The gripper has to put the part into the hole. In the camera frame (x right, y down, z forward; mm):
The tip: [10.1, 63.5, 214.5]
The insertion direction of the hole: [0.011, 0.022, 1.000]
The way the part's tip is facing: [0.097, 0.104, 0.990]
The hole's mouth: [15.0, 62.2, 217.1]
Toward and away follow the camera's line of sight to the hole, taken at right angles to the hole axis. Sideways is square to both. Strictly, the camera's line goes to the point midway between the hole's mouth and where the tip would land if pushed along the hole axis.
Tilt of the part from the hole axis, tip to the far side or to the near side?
Far side

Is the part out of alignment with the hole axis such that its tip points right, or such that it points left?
Right

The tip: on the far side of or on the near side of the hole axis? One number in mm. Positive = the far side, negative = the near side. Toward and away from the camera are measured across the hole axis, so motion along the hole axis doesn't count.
0

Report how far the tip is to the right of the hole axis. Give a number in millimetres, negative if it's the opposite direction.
-5
